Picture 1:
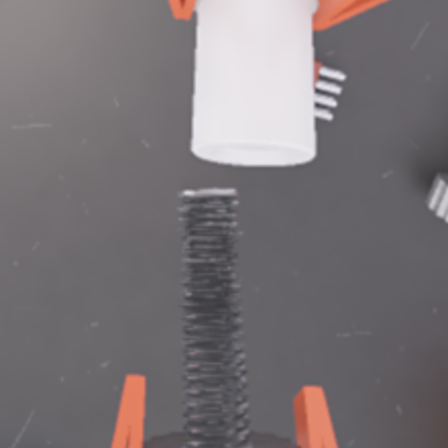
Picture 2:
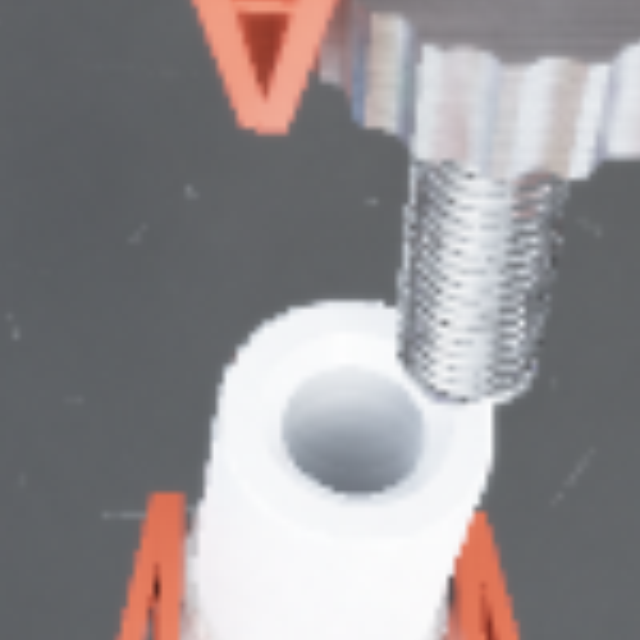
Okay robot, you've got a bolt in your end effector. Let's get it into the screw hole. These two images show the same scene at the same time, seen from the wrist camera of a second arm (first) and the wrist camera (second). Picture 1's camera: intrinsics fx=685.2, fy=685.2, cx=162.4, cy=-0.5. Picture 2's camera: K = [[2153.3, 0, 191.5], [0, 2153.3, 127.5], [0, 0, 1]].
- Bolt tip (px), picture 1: (207,191)
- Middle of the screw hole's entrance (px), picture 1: (252,154)
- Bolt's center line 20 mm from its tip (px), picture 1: (211,304)
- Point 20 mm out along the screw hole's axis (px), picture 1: (251,265)
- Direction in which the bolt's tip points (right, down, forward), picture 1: [-0.02, -0.94, 0.35]
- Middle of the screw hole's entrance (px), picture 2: (356,417)
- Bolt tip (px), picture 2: (465,351)
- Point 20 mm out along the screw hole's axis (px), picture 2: (387,293)
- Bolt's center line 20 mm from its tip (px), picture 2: (486,208)
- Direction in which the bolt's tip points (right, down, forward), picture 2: [0.02, 0.62, 0.78]
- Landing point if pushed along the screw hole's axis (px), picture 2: (452,393)
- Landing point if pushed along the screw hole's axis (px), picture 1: (208,154)
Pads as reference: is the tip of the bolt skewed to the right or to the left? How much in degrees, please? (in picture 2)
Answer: 5° right
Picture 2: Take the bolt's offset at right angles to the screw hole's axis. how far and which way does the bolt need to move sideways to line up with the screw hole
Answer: 7.2 mm left
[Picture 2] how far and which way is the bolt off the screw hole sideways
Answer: 7.2 mm right
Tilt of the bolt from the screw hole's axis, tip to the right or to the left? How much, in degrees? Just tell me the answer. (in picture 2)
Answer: 5° right
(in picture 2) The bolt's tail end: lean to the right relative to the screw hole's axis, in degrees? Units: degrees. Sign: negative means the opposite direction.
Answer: -5
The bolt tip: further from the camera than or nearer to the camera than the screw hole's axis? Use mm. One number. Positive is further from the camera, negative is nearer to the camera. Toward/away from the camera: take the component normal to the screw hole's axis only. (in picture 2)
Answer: +4.9
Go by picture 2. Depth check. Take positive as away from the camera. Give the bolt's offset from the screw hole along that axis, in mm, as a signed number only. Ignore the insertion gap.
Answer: +4.9
